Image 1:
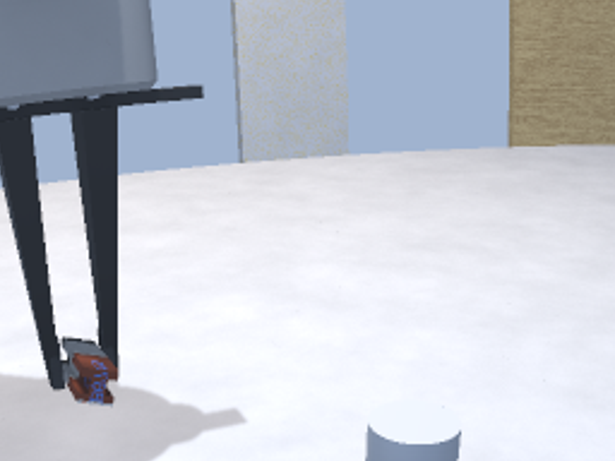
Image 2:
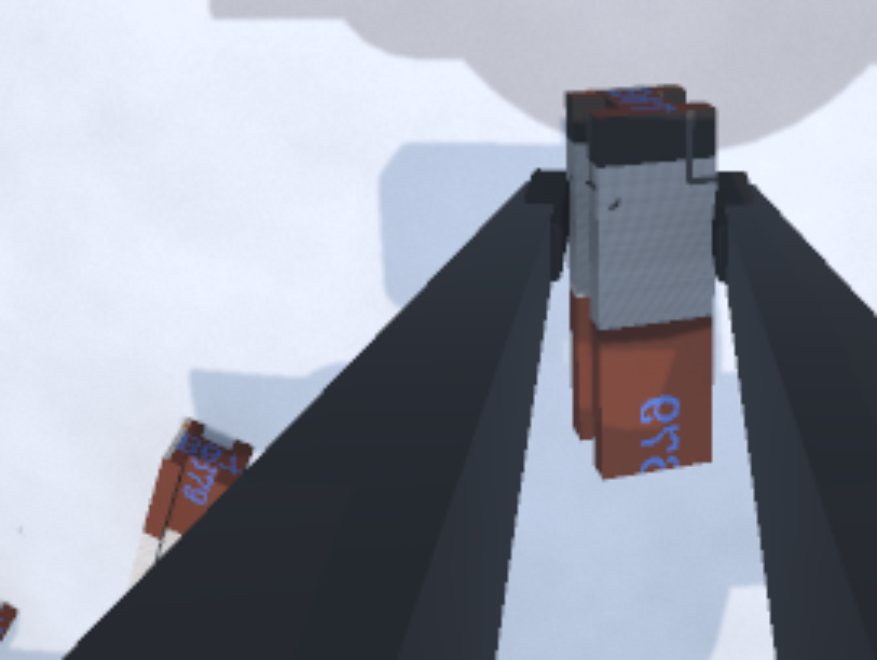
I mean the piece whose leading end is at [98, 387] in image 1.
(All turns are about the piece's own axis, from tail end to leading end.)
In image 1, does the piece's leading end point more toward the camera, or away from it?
Toward
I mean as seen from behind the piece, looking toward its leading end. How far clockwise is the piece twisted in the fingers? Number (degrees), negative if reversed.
-18
